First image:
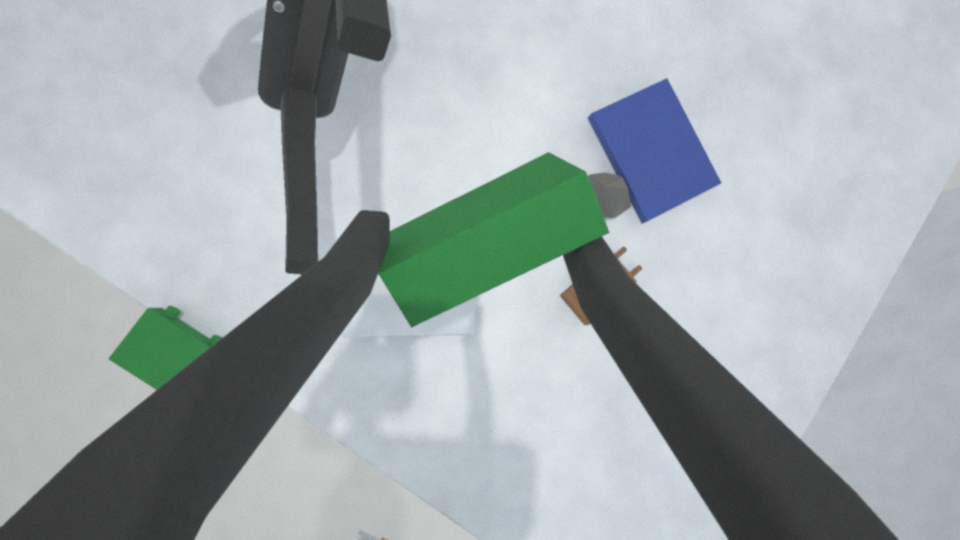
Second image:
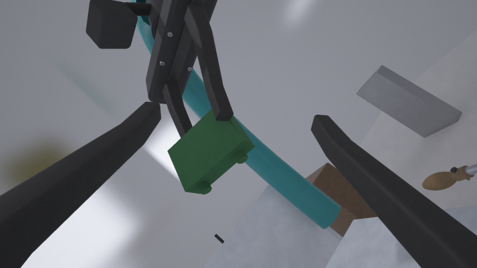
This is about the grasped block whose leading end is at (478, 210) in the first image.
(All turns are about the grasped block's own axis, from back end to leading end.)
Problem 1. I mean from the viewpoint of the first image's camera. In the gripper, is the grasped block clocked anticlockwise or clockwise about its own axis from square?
anticlockwise
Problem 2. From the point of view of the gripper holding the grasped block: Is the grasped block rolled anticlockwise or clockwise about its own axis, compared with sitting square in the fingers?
anticlockwise
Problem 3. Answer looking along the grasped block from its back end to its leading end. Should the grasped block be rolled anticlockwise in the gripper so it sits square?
no
